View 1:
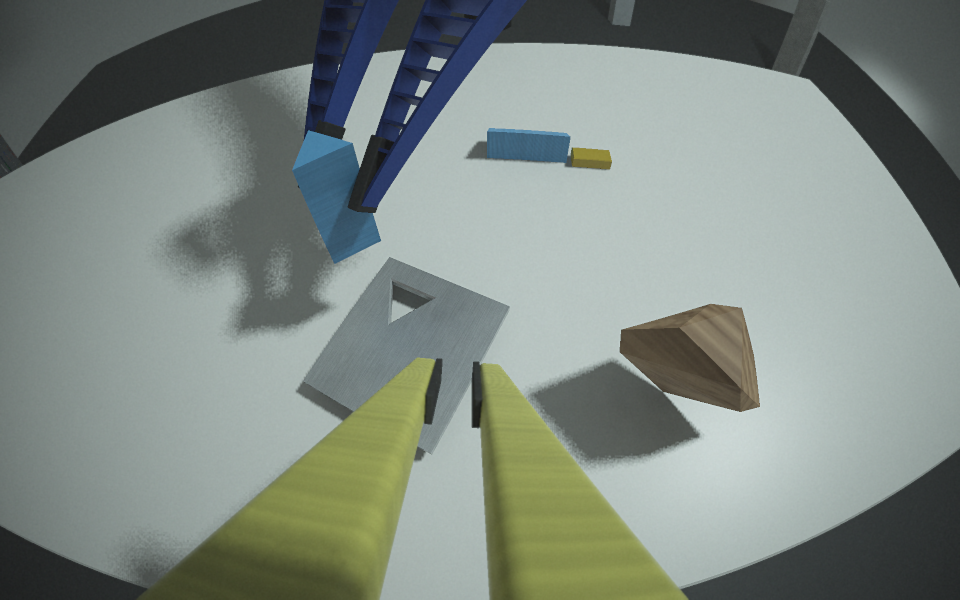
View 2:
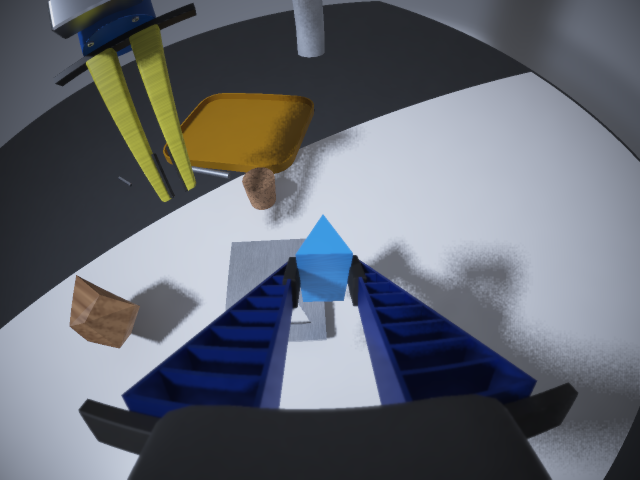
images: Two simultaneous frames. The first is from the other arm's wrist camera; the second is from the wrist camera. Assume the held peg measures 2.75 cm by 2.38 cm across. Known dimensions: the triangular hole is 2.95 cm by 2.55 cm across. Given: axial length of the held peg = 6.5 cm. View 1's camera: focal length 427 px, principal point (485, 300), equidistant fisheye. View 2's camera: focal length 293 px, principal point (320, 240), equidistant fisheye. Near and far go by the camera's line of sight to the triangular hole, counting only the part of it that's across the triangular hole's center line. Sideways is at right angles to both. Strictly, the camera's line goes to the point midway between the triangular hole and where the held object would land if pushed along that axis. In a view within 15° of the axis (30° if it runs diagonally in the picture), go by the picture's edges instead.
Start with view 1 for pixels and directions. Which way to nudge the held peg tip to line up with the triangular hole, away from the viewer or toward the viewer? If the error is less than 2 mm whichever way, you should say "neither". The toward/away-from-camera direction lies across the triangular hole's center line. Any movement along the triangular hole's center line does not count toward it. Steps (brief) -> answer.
View 1: bottom at (352, 242), triangular hole at (404, 299)
View 2: bottom at (323, 290), triangular hole at (293, 313)
Let g be the gap along the axis, d the offset away from view 1's camera, and s the offset to the right in view 1
s ≈ -16.9 mm
In view 1 it looks 37.5 mm out along the axis: 0.55 g + 0.84 d + 0.05 s = 37.5
In view 2 it looks 9.4 mm out along the axis: 0.32 g - 0.77 d - 0.55 s = 9.4
Solving: g = 42.8 mm, d = 17.6 mm
Answer: toward
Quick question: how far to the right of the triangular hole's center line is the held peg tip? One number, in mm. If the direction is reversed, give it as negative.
-16.9
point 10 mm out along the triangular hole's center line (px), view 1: (401, 290)
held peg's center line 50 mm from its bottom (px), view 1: (326, 173)
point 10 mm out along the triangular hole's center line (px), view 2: (291, 309)
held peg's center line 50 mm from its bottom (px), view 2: (323, 255)
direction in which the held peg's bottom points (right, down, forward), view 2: [0.00, 0.53, 0.85]
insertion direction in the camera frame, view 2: [0.00, 0.53, 0.85]
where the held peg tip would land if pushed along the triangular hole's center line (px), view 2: (322, 310)
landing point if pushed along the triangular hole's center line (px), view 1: (370, 286)
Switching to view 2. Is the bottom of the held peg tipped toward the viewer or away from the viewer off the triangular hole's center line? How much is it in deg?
0°
